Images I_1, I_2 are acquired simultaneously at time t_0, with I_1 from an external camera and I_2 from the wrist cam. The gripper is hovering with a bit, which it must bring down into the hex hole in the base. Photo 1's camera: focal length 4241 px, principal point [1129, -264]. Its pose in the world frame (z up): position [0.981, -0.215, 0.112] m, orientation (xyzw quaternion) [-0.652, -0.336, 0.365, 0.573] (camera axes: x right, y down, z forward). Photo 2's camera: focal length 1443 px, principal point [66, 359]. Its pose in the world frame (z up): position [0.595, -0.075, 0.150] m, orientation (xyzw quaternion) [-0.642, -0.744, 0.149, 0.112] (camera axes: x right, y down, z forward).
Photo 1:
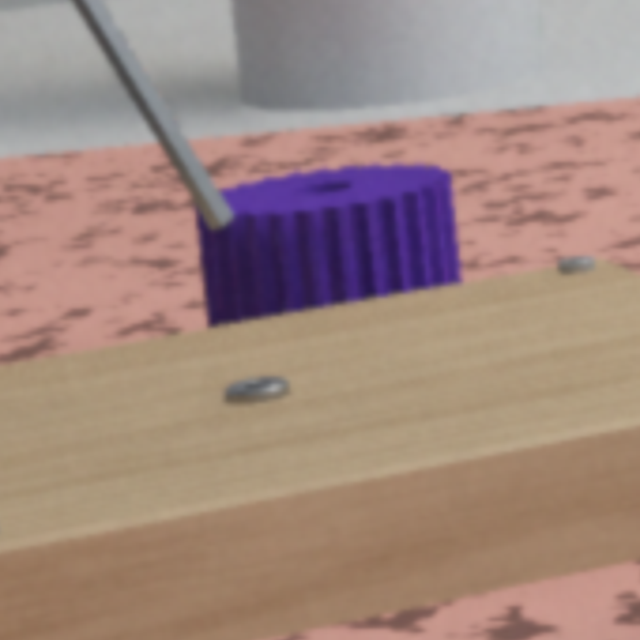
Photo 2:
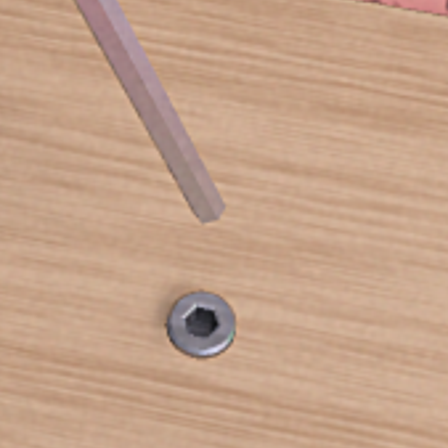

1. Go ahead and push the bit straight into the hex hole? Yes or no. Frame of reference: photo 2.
No. Swing the bit's top 23° right and 7° to the near side, pivoting on its tip. Turn it 14° clockwise, as seen from its top. Shift the bit 0.8 mm right and 3.3 mm to the near side. Then push it straight in.

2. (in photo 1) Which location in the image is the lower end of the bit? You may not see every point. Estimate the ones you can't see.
[222, 223]

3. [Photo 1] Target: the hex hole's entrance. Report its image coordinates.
[256, 383]

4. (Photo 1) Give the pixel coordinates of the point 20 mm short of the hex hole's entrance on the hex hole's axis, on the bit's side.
[236, 202]

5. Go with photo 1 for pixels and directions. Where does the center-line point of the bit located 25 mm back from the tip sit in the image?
[103, 27]

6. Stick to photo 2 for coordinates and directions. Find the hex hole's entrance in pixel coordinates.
[202, 320]

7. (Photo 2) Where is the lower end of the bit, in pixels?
[210, 211]

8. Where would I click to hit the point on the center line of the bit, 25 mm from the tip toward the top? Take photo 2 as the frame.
[108, 25]

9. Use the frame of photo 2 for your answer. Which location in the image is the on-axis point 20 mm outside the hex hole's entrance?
[216, 232]

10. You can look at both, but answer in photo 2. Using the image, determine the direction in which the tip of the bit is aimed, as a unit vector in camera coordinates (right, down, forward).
[0.39, 0.50, 0.78]

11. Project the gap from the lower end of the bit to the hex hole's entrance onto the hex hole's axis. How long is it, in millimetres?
17.5 mm

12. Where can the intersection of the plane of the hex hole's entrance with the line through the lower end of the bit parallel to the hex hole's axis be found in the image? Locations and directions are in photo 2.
[198, 290]

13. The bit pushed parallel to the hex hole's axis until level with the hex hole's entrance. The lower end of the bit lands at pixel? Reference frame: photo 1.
[239, 380]
